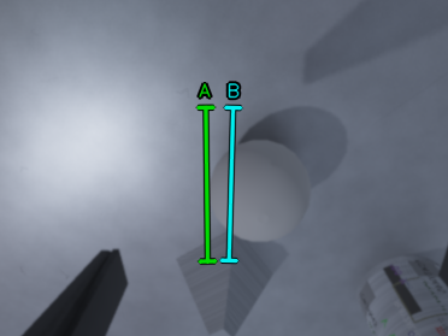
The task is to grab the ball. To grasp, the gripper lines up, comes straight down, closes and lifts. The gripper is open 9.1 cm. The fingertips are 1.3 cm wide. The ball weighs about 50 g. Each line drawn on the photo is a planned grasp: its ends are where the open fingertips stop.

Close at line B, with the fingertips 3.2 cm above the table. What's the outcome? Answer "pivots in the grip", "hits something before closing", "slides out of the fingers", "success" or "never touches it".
success
